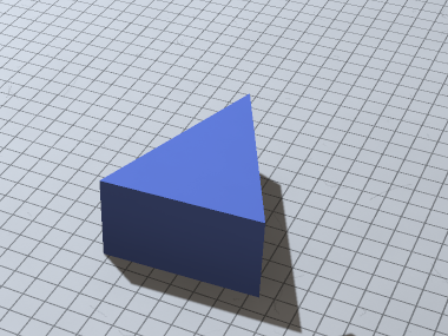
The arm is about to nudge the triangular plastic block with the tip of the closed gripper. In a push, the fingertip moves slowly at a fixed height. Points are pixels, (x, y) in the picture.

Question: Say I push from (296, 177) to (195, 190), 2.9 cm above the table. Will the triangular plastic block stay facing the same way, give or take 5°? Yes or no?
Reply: Yes

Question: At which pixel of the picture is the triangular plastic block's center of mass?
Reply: (204, 199)
